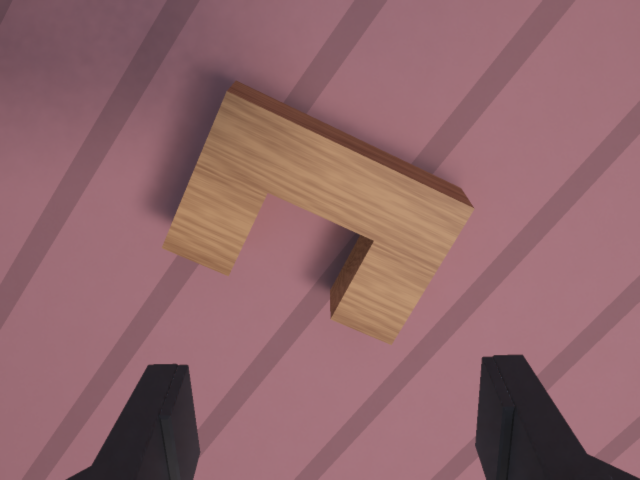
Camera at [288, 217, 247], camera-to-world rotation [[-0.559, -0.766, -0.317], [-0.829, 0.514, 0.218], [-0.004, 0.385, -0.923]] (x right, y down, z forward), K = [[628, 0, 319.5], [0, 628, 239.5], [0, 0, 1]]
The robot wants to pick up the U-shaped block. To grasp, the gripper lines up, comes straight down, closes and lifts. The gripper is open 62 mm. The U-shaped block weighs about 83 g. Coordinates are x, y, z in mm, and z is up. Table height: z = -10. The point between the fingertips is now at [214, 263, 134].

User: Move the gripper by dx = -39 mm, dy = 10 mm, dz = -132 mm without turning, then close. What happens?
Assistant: It's held firmly, and lifts cleanly.

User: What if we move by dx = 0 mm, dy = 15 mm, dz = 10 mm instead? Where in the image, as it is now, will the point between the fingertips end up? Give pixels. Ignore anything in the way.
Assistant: [277, 469]

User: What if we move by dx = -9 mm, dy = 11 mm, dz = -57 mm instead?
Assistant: [317, 326]

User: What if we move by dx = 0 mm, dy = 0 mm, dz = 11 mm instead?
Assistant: [336, 438]

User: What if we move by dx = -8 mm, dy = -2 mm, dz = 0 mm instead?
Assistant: [363, 424]

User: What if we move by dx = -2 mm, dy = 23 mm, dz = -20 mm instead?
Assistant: [263, 403]

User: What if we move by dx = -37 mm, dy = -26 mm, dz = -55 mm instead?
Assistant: [467, 336]

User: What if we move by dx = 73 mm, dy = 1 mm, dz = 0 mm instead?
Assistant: [111, 138]
